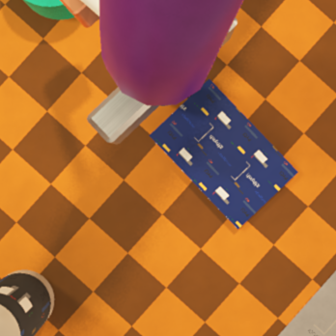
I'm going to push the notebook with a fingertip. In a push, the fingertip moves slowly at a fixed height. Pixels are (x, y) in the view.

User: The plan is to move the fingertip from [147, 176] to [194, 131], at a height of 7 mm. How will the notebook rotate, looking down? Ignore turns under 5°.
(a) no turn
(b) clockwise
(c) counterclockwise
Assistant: b
